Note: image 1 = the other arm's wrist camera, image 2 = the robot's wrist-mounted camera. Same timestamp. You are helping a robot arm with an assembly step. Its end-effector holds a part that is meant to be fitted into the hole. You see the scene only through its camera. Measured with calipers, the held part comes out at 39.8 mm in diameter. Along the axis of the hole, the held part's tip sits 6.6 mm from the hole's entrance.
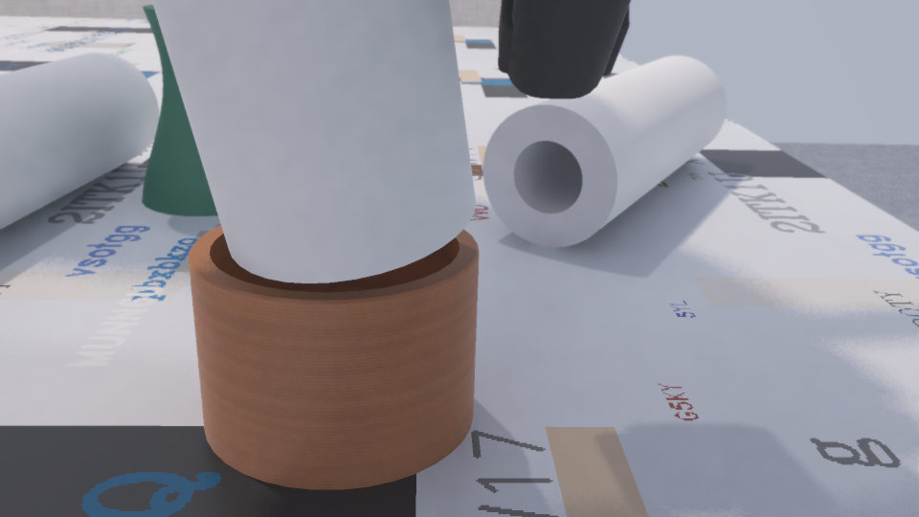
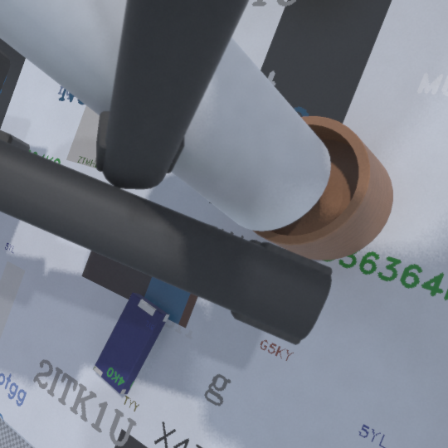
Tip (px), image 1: (352,215)
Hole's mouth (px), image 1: (336,244)
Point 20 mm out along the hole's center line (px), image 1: (333,126)
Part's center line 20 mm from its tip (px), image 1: (326,96)
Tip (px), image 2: (273,179)
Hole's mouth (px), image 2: (296,179)
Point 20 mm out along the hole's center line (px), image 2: (274,162)
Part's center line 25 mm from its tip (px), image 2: (237,145)
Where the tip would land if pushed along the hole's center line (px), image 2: (281,184)
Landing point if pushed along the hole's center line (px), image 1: (353,254)
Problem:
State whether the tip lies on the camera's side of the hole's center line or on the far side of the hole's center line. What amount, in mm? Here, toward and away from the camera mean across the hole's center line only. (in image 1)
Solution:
5.0 mm to the camera's side
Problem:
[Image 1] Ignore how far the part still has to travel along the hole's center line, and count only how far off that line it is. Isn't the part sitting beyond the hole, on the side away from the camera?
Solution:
No
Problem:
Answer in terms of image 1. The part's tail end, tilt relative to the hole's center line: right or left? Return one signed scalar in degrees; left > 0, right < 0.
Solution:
10
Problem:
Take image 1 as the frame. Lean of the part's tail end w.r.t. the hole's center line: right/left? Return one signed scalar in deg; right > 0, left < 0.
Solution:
-10
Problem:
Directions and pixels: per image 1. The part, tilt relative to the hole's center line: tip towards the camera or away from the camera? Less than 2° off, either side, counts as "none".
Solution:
Away
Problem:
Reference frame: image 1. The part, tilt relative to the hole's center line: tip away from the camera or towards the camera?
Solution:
Away
